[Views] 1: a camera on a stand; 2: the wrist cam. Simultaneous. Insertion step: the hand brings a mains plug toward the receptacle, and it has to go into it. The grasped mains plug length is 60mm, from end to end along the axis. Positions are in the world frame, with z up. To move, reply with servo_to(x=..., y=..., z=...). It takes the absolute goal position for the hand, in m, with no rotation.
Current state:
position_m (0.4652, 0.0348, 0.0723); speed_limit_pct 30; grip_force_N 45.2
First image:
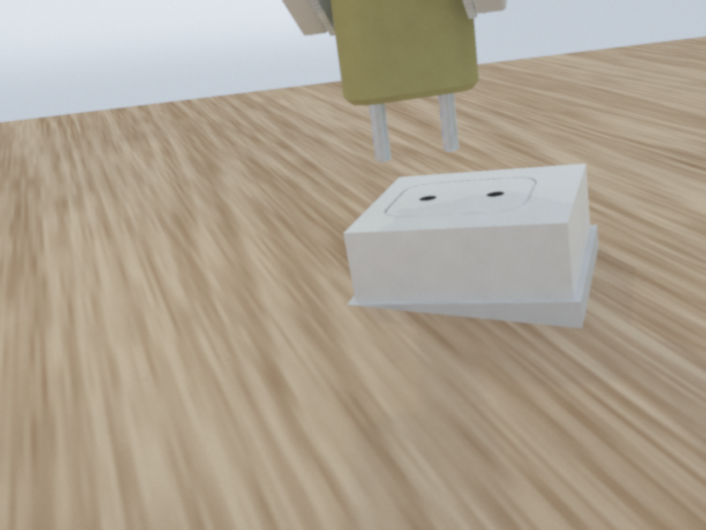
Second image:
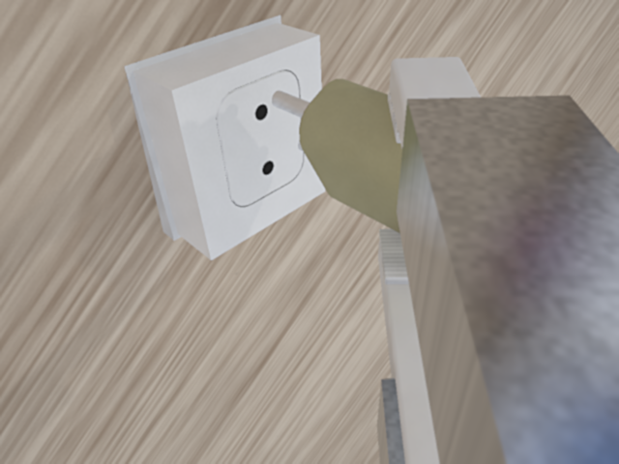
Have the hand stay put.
servo_to(x=0.4652, y=0.0348, z=0.0723)
